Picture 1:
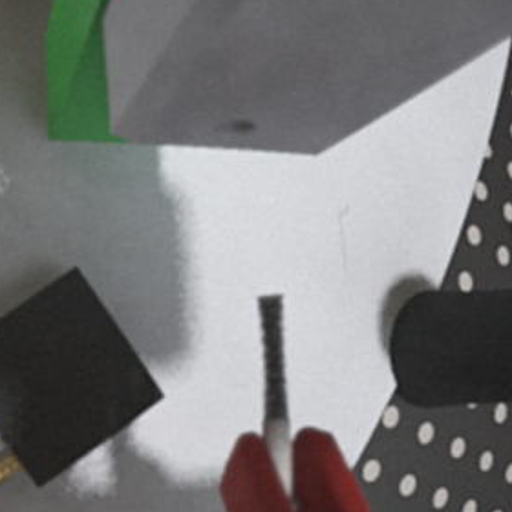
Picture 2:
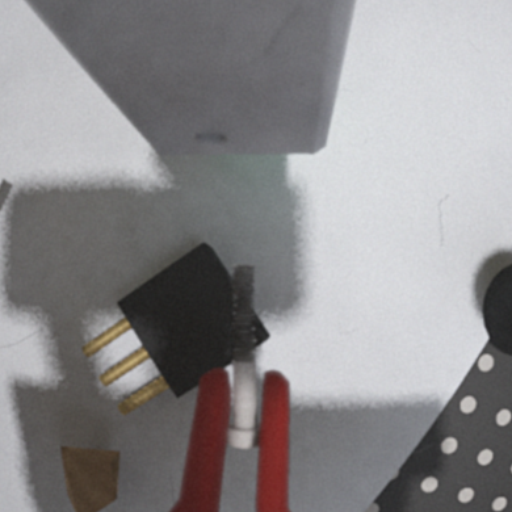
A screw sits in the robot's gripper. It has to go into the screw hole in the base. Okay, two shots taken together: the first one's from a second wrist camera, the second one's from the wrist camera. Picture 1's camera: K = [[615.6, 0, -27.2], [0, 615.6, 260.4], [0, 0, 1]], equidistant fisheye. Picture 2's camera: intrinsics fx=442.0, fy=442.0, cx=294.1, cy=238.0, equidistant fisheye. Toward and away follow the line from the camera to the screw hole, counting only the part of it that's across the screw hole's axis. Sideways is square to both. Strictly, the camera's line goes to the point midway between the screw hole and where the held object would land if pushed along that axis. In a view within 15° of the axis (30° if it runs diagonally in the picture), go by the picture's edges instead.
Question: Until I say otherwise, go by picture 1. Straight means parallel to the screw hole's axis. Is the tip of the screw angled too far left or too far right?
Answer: Too far left
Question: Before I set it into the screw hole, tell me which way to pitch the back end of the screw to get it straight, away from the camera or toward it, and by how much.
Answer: Away from the camera by 2°
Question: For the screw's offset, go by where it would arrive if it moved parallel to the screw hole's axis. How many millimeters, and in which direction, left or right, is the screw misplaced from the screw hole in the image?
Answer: 2.2 mm, right
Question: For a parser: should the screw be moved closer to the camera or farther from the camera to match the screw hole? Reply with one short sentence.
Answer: It should be moved closer to the camera.
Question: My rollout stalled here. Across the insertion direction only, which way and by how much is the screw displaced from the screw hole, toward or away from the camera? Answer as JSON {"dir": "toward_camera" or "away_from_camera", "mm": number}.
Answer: {"dir": "away_from_camera", "mm": 5.0}
